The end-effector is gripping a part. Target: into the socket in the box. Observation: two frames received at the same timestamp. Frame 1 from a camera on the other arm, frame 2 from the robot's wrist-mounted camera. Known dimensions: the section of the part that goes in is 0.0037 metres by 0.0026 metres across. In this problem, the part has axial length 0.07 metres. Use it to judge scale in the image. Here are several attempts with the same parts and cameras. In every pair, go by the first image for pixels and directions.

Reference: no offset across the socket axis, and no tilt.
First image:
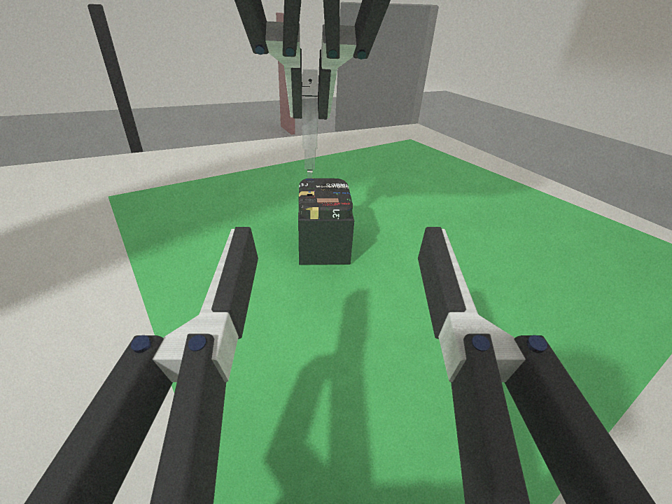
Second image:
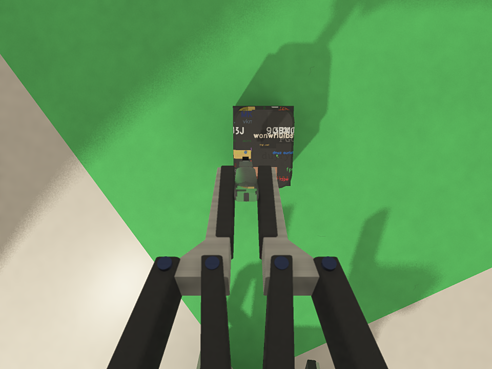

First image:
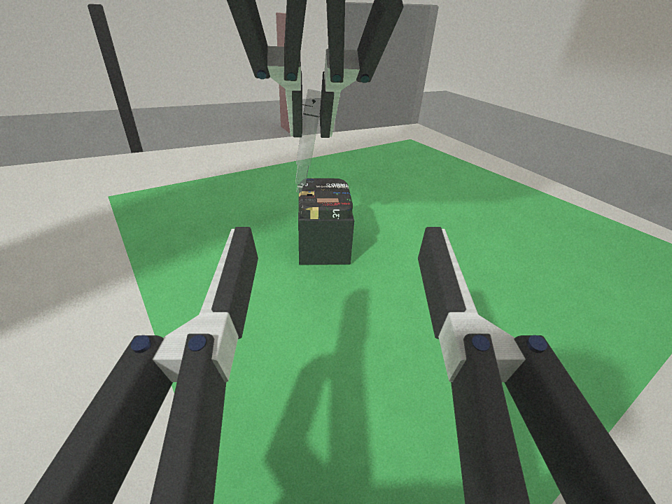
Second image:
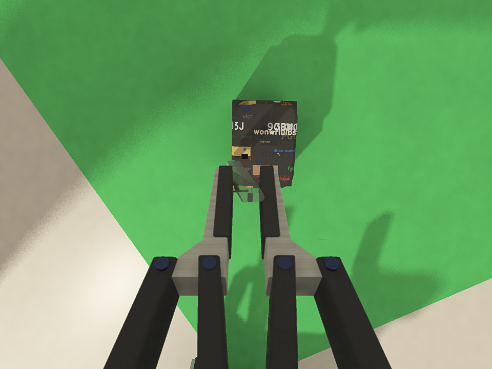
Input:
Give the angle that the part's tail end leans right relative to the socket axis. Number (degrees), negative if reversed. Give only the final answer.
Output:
9.0

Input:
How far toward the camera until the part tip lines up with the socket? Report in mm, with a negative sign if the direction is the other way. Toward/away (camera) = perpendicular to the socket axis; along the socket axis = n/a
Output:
-3.1

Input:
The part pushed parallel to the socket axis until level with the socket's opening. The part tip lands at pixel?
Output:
(299, 196)

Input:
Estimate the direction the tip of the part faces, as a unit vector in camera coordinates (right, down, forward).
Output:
[-0.20, 0.80, 0.56]

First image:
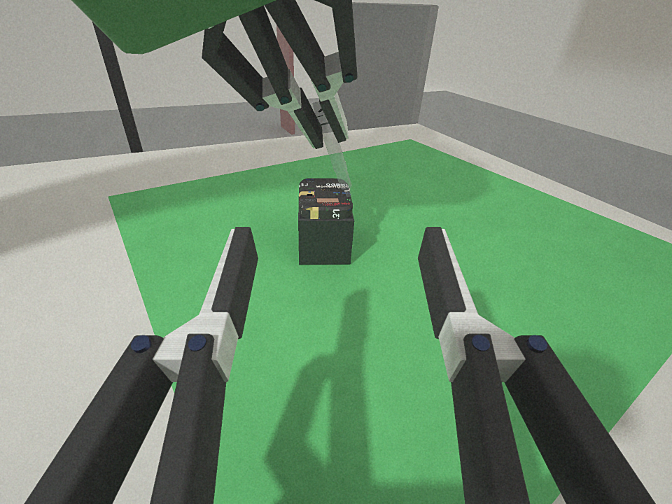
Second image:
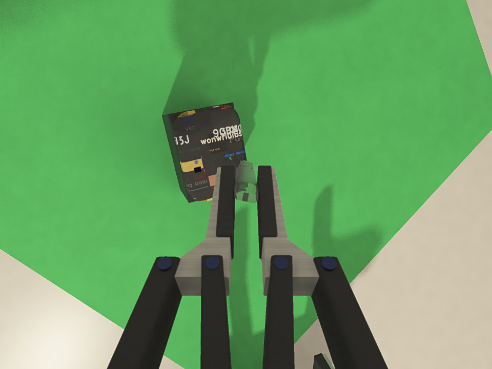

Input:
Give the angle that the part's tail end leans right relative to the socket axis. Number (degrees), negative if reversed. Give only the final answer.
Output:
-20.3

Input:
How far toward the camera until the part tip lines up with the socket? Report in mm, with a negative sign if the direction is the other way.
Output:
-0.3

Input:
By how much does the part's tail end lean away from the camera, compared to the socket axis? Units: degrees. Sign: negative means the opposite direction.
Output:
-0.8

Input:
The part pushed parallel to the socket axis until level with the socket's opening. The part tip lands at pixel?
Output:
(349, 196)

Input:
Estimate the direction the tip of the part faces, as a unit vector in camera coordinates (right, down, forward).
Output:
[0.30, 0.77, 0.56]

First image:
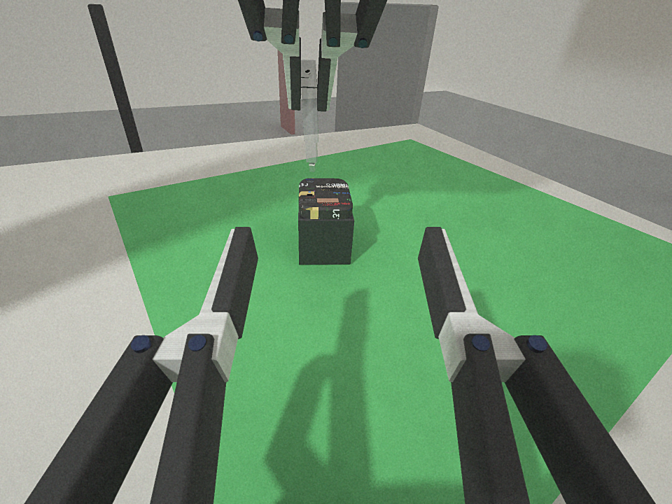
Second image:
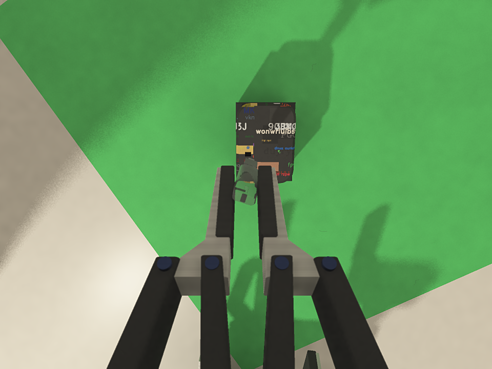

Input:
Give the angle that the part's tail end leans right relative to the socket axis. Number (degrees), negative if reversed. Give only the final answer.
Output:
-2.7

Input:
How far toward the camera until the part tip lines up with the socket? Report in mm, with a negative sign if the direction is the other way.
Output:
-0.8

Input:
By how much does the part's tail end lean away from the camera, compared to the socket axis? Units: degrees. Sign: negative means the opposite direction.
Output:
-1.4

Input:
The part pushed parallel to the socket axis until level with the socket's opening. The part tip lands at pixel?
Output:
(312, 195)

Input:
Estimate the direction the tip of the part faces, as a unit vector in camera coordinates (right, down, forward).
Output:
[0.00, 0.80, 0.60]

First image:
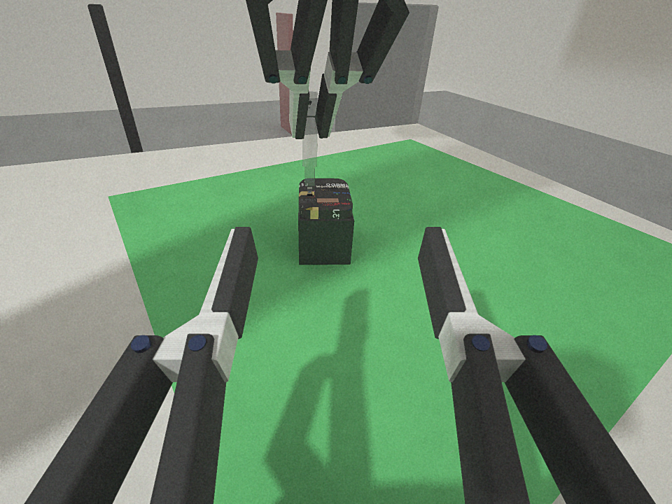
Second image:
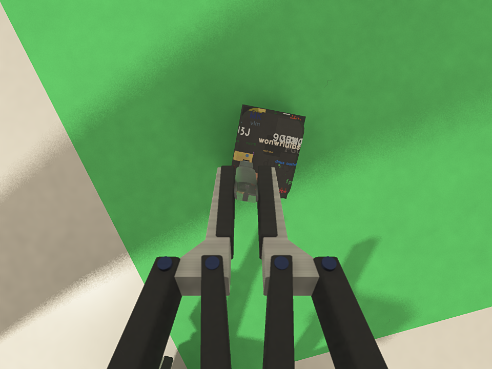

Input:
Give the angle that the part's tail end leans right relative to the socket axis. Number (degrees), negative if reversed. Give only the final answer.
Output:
-0.1

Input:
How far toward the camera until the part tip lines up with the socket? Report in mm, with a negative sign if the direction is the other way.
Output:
-0.1

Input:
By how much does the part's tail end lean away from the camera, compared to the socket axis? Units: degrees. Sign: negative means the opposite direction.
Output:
0.1

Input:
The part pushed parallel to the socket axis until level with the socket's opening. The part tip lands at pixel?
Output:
(309, 195)

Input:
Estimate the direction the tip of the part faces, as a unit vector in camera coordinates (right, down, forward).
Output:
[-0.05, 0.82, 0.58]

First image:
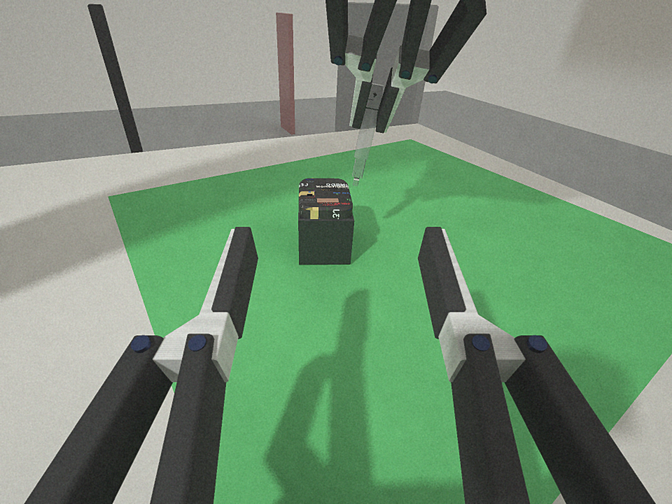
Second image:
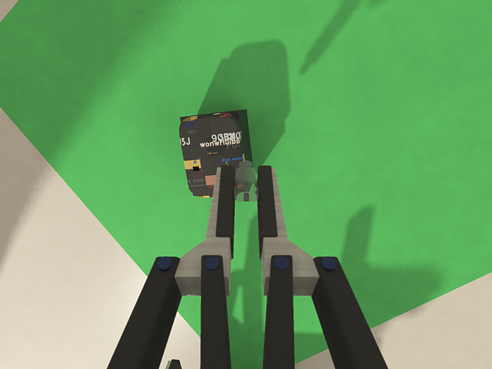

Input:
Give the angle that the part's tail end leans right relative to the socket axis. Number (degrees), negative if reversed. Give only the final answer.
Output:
6.8

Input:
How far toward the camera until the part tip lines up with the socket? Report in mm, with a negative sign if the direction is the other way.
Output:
5.2

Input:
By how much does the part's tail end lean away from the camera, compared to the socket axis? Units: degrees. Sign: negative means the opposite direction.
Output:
0.2

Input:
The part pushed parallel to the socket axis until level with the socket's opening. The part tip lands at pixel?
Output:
(354, 194)

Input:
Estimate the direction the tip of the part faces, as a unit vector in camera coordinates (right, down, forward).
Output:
[-0.17, 0.81, 0.57]
